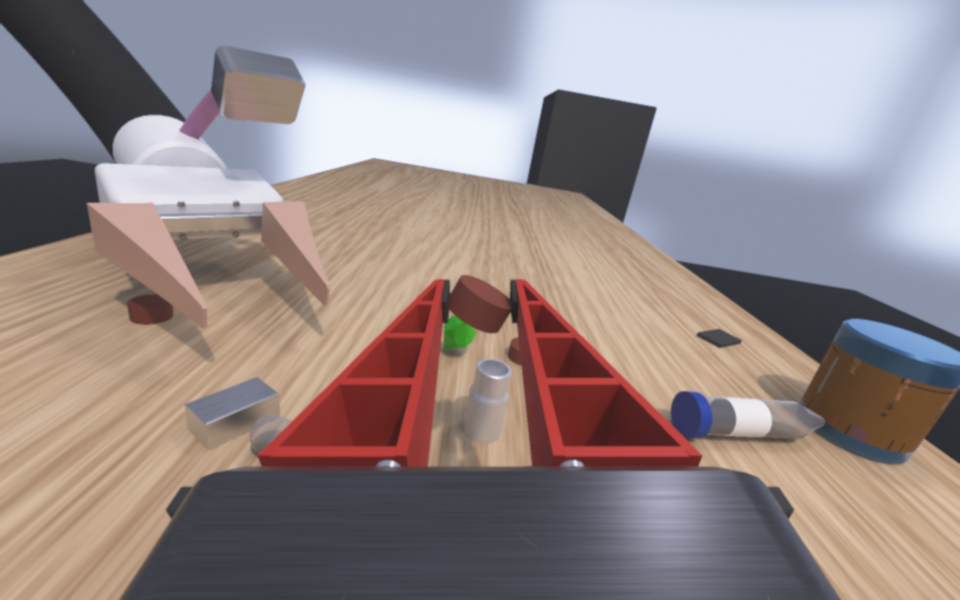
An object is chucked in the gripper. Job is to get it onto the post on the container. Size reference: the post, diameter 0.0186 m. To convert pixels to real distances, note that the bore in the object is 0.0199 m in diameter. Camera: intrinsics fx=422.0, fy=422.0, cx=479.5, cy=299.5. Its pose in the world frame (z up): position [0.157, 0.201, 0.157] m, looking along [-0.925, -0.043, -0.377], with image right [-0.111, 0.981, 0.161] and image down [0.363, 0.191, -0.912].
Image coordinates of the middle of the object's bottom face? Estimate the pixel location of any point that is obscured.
[472, 315]

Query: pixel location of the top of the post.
[494, 367]

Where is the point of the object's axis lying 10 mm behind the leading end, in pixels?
[485, 295]

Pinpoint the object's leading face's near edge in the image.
[470, 326]

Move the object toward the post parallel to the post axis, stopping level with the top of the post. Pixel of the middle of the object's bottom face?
[456, 408]

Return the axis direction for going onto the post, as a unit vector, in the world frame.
[0.00, 0.00, -1.00]

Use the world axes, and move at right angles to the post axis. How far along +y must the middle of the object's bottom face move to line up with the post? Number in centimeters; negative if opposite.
1.34

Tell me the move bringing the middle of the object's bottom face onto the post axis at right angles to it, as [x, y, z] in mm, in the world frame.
[-40.1, 13.4, 0.0]

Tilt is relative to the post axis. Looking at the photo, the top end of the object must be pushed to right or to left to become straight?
left

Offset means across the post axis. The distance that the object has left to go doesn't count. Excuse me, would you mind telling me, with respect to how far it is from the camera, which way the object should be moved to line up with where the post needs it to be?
Farther from the camera

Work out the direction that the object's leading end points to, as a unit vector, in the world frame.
[0.09, -0.33, -0.94]

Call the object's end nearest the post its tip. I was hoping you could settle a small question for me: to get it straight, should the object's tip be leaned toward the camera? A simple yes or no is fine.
No
